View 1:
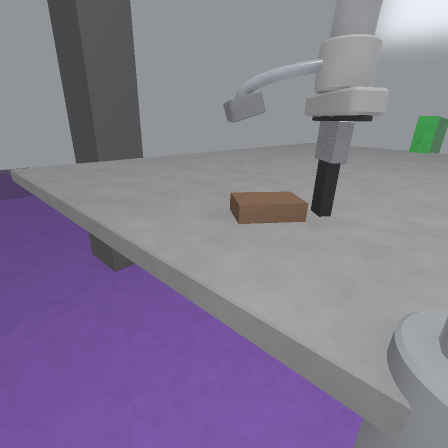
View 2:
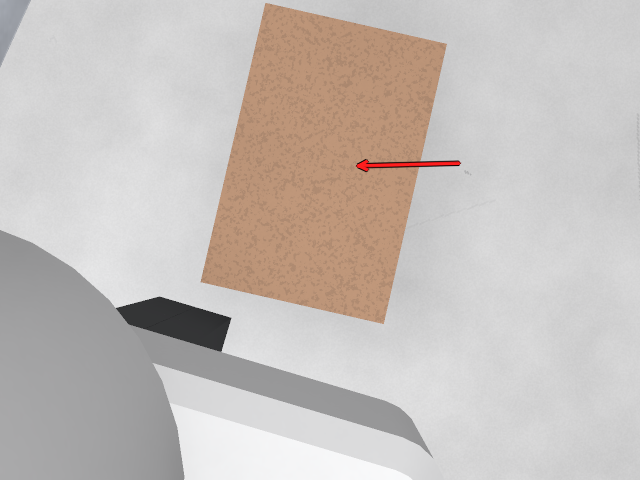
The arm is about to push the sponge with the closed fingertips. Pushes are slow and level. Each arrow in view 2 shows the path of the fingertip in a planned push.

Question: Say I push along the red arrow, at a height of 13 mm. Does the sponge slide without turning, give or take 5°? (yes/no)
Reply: yes

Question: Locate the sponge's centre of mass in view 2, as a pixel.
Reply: [323, 168]
